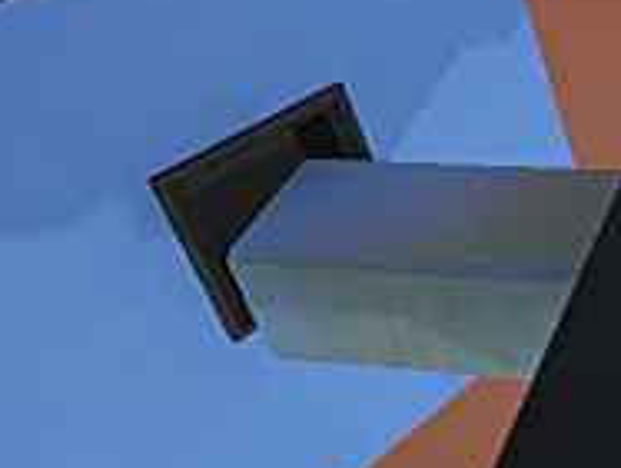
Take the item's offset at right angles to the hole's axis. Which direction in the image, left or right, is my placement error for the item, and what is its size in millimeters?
Left, 3.0 mm

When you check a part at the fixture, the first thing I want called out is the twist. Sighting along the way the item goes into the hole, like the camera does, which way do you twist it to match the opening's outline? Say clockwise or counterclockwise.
clockwise

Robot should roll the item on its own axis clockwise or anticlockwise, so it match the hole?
clockwise

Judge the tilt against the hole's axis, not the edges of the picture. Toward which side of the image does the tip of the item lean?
Left

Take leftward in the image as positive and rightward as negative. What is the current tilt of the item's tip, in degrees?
32°

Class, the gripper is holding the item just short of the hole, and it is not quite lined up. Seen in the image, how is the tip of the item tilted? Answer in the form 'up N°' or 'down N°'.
down 2°

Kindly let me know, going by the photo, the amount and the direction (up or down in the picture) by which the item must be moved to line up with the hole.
Up, 3.9 mm

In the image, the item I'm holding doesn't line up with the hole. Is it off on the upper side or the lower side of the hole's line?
lower
